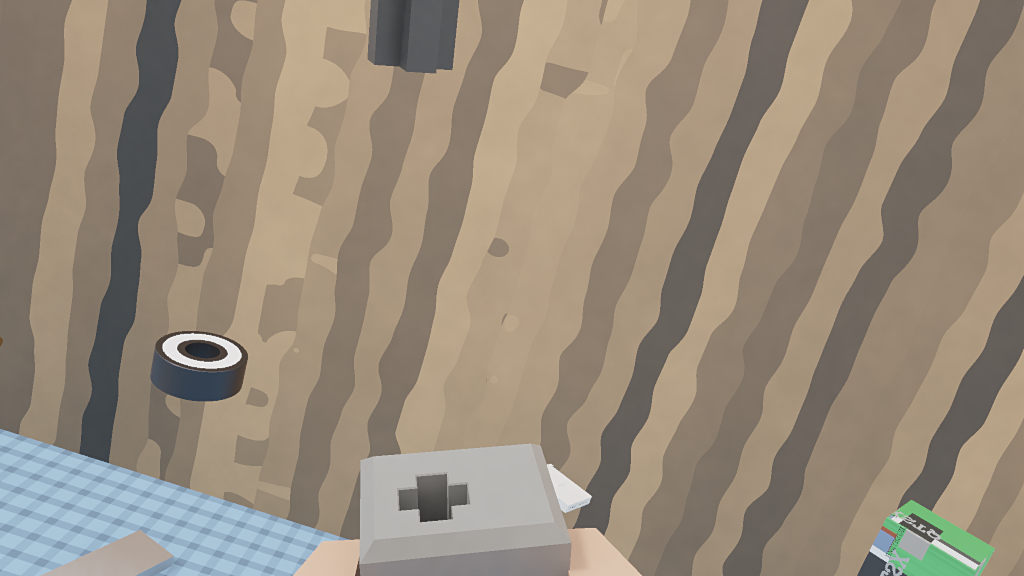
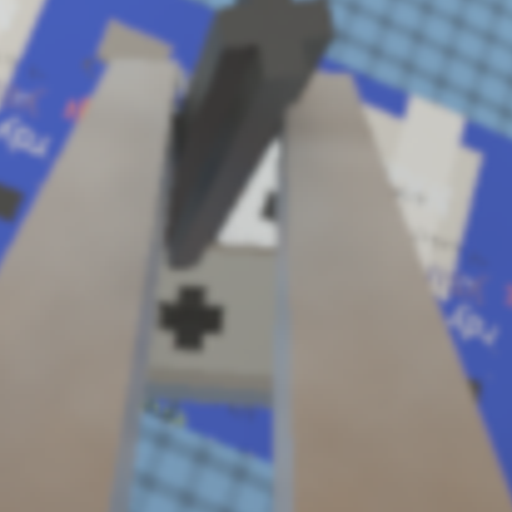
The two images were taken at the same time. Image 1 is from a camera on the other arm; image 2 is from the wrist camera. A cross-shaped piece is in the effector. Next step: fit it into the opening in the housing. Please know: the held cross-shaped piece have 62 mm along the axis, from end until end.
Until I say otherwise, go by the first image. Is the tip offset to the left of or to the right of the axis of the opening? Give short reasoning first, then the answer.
Tip at [410, 64], opening at [434, 496]
Gap along the axis ≈ 53.0 mm
Pushed straight in, it lands at [424, 501]
Its miss has a component of 9.3 px to the left
Scale that way ≈ 8.07 px/mm
Offset = 9.3 / 8.07 = 1.2 mm
=> Left

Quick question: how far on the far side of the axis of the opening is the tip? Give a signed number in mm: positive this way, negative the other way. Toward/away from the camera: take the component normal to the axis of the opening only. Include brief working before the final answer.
Tip at [410, 64], opening at [434, 496]
Gap along the axis ≈ 53.0 mm
Pushed straight in, it lands at [424, 501]
Its miss has a component of 4.5 px nearer to the camera
Scale that way ≈ 5.29 px/mm
Offset = 4.5 / 5.29 = 0.9 mm
=> -0.9

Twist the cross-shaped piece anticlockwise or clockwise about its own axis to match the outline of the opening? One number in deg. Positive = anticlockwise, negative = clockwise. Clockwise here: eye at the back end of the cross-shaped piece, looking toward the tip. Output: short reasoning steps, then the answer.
Across its tip, its midline runs from [370, 62] to [447, 67]
Matched to the opening, that would run from [369, 60] to [449, 69]
So it's rolled about 13° anticlockwise
=> -13

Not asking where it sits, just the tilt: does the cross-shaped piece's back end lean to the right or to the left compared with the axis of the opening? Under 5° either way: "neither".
Right

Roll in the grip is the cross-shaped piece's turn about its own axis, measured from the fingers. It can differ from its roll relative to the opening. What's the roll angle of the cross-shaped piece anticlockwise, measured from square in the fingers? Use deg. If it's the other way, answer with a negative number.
13
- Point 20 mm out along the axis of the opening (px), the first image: [430, 357]
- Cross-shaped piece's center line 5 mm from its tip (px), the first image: [414, 10]
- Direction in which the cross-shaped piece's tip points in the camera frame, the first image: [-0.13, 0.91, 0.40]
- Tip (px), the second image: [177, 233]
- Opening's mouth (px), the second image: [190, 317]
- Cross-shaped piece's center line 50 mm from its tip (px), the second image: [249, 79]
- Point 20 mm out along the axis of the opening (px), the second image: [190, 288]
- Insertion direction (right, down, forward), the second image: [0.00, 0.39, 0.92]
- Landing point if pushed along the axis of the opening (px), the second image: [181, 323]
